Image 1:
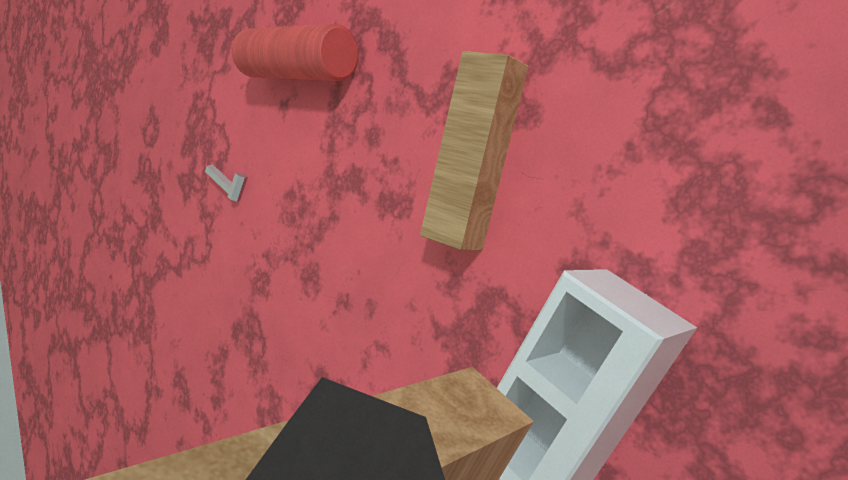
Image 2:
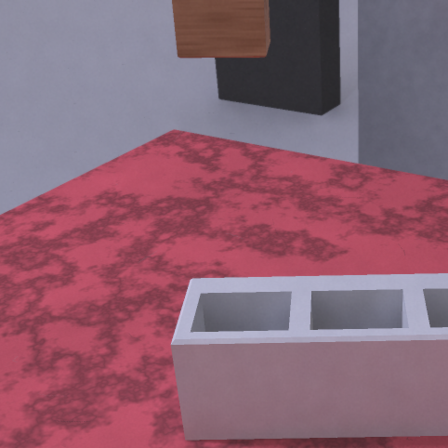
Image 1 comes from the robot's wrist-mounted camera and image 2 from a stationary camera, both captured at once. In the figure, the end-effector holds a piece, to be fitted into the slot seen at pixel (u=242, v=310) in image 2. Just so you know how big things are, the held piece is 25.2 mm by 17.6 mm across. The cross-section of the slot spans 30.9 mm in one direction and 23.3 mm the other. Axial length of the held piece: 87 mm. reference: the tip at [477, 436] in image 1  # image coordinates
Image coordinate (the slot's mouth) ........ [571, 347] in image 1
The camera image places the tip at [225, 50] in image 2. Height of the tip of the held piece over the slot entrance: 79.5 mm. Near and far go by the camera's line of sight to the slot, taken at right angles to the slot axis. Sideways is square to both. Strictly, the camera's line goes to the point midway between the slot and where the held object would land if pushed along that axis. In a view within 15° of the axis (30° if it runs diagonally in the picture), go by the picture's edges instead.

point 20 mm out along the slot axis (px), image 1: [543, 354]
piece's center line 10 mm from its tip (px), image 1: [450, 449]
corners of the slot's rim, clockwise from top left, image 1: [566, 291], [623, 331], [576, 404], [525, 361]
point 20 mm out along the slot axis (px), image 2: [237, 257]
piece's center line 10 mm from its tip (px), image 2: [223, 15]
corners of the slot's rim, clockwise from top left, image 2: [200, 293], [291, 291], [288, 330], [190, 332]
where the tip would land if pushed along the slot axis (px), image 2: [246, 283]
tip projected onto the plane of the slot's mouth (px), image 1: [615, 379]
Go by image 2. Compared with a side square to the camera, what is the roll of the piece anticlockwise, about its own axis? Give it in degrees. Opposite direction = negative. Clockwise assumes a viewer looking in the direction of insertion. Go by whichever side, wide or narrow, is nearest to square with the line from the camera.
-7.5
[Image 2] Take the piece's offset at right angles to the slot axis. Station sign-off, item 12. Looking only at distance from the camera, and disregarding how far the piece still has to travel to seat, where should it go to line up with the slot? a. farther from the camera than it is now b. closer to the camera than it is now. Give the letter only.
b
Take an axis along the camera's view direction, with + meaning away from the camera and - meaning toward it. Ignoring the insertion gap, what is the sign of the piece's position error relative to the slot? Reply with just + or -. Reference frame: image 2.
+
